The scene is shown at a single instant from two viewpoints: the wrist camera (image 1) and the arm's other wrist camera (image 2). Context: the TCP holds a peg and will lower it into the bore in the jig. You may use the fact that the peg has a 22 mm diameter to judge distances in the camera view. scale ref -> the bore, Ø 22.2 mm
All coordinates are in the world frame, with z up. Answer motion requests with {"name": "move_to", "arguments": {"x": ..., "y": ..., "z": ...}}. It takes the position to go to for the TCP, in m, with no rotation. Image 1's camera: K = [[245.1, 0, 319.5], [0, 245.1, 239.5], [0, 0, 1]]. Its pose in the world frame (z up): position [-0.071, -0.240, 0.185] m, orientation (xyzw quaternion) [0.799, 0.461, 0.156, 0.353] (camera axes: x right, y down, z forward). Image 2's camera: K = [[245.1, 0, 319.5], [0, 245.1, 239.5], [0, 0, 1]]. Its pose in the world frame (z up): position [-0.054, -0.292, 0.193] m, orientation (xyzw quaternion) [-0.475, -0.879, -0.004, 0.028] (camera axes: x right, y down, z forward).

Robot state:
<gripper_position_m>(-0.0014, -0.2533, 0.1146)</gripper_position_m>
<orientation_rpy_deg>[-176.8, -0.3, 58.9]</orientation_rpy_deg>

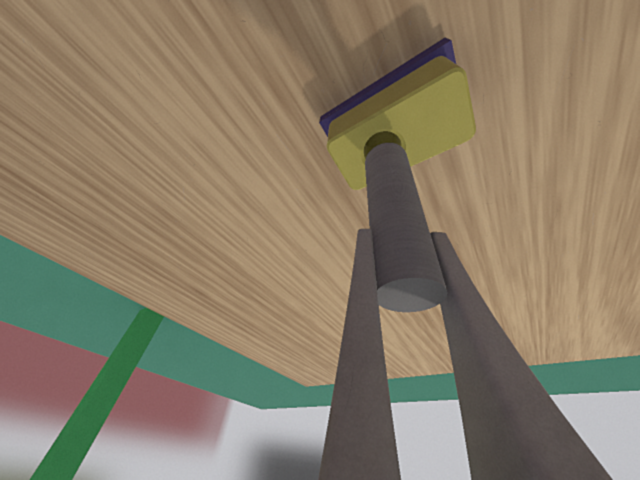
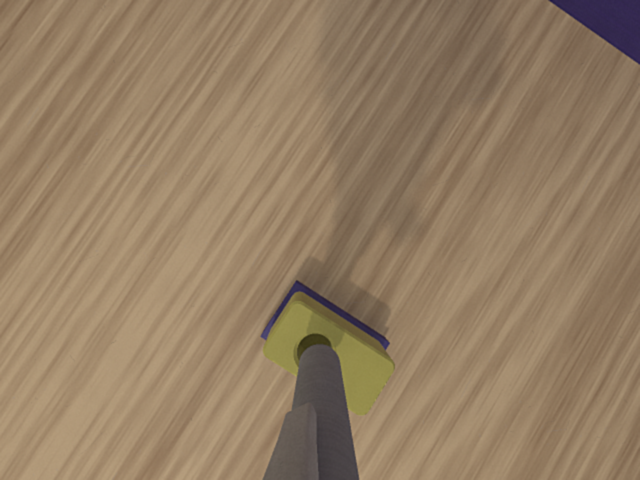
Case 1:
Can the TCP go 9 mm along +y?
{"name": "move_to", "arguments": {"x": -0.0014, "y": -0.2443, "z": 0.1146}}
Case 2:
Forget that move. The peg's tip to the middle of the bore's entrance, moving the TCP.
{"name": "move_to", "arguments": {"x": 0.0010, "y": -0.2540, "z": 0.0965}}
